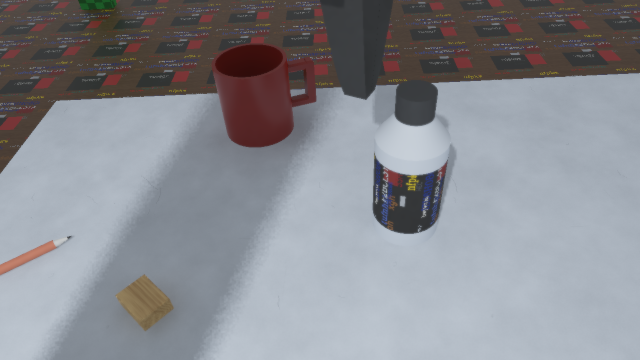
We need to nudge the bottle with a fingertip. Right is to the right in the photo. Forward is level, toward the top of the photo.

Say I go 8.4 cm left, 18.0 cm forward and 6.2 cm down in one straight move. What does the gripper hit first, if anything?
The mug
